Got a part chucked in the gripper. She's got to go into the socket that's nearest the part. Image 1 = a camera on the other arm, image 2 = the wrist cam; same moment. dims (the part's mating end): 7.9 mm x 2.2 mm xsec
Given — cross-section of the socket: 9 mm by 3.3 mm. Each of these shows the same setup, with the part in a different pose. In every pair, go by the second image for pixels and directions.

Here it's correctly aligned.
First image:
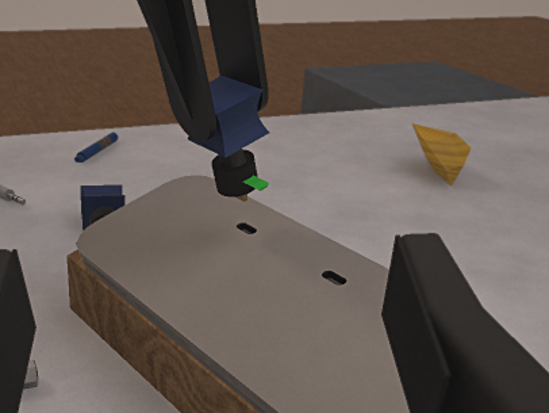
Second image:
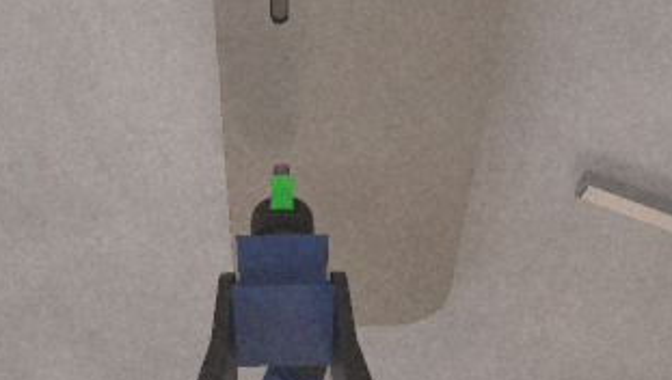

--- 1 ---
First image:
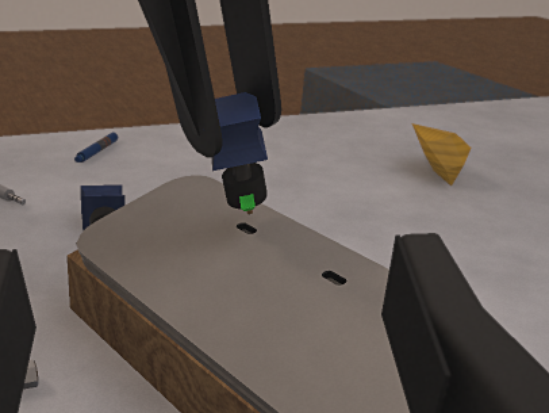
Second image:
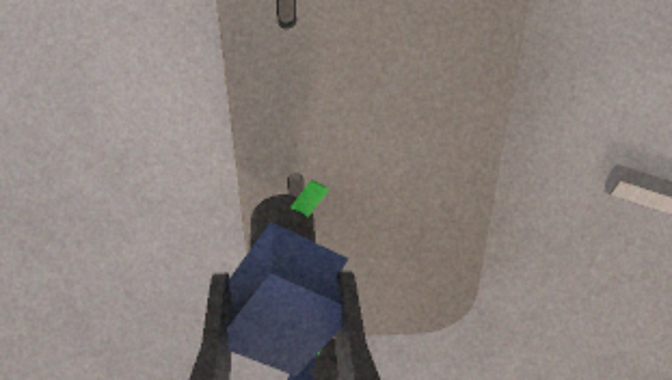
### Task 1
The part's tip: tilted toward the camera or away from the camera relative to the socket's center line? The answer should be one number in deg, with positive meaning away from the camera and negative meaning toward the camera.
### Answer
0.0

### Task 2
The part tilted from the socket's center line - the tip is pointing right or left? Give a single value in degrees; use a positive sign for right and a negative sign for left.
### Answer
0.0

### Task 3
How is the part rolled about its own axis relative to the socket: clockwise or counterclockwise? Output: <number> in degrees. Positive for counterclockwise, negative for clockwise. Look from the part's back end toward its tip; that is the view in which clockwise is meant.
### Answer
-34.1

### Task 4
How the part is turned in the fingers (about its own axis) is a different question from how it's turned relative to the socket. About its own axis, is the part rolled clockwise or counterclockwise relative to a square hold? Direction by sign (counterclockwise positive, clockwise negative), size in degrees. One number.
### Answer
-31.5

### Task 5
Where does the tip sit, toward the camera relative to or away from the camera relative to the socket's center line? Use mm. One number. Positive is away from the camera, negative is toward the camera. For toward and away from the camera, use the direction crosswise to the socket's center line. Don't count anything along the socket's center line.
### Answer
+1.2

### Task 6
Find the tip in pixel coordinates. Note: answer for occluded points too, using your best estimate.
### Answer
[282, 208]

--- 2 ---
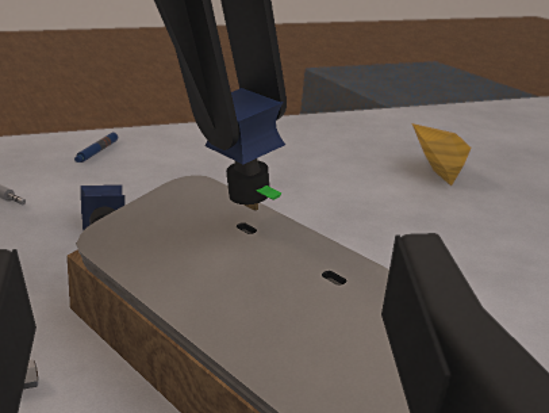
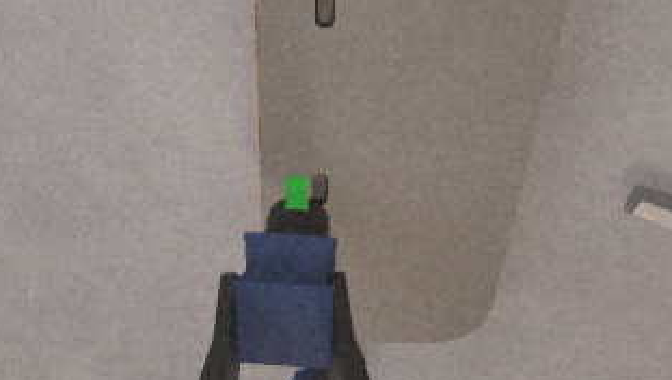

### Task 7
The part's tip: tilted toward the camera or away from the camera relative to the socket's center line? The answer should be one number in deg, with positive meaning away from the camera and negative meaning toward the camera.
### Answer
+0.7

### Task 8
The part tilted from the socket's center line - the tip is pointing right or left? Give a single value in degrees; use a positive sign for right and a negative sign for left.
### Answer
+5.3

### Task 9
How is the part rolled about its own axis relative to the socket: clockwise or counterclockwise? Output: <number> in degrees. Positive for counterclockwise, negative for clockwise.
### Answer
0.0

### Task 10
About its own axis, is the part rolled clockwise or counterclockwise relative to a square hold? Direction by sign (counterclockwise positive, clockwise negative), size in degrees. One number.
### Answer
0.0

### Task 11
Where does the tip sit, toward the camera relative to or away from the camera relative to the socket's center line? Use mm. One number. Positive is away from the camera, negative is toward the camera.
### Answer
+1.7

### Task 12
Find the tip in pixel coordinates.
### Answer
[300, 210]

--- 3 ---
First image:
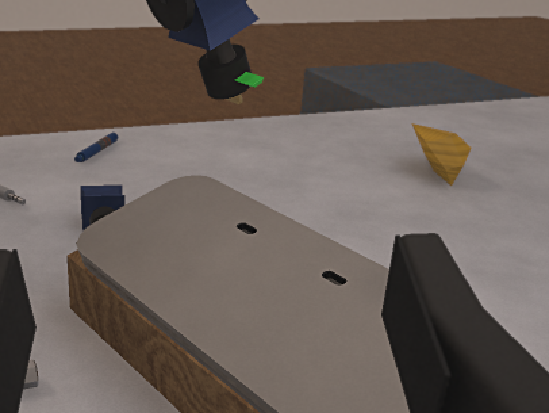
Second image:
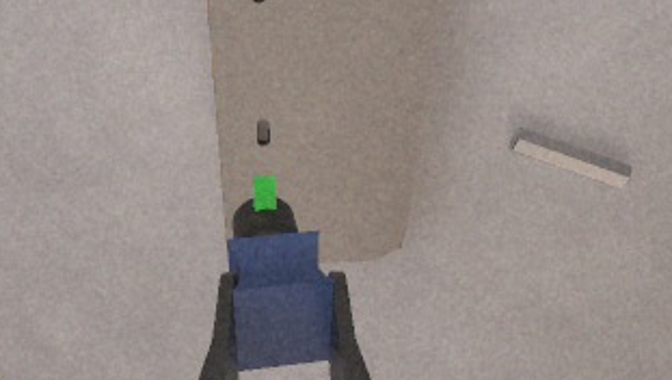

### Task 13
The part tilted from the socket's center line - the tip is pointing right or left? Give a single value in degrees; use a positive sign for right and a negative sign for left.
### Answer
-6.5

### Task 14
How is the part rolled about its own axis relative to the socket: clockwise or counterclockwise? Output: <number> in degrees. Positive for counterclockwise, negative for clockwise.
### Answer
0.0

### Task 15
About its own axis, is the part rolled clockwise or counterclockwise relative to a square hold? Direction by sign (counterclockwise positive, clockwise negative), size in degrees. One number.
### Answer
0.0

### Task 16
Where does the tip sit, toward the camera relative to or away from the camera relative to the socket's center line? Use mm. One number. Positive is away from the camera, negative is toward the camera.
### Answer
-7.0

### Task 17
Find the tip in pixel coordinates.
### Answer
[260, 210]

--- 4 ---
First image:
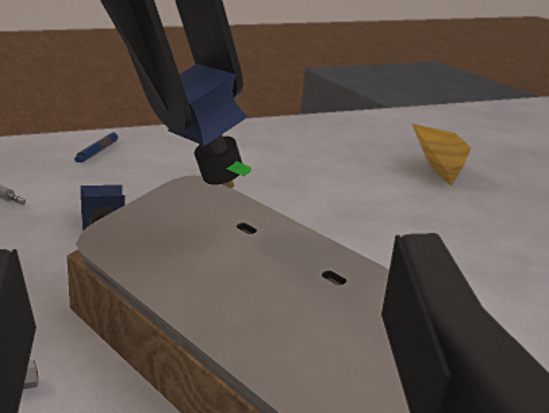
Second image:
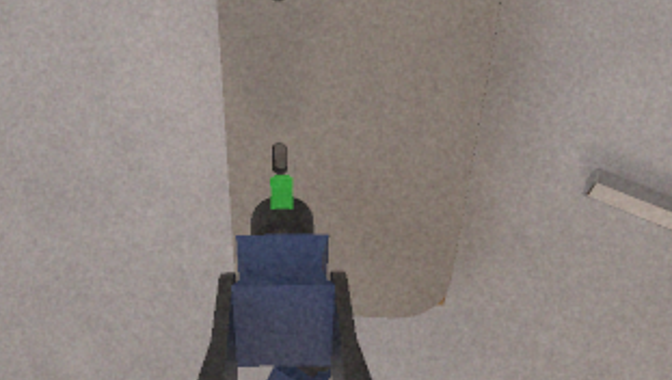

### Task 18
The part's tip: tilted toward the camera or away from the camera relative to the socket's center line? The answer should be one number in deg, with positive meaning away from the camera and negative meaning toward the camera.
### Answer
-1.6

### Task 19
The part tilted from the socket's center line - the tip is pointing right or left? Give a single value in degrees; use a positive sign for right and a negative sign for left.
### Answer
-5.1

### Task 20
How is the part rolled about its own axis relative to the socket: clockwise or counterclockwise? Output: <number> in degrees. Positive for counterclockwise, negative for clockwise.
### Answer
0.0

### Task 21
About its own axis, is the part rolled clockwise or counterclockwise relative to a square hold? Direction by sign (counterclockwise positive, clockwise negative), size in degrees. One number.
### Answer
0.0

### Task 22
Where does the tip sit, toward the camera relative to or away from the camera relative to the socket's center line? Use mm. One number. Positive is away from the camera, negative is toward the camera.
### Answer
+3.6

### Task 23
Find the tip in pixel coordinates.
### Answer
[282, 209]
